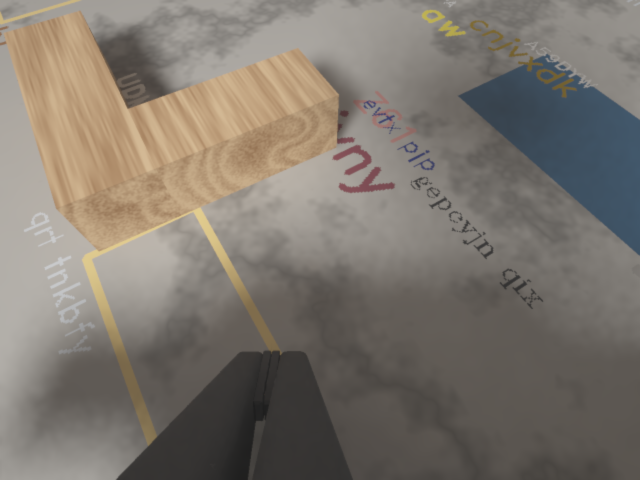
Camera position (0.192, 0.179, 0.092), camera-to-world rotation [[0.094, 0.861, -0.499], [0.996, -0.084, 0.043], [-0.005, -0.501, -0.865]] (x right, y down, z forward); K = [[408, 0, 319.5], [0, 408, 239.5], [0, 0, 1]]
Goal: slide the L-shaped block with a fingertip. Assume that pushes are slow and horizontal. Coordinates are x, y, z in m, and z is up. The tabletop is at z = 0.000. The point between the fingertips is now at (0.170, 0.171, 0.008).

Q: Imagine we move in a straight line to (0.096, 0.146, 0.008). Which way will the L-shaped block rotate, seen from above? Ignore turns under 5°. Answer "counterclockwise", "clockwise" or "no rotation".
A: counterclockwise
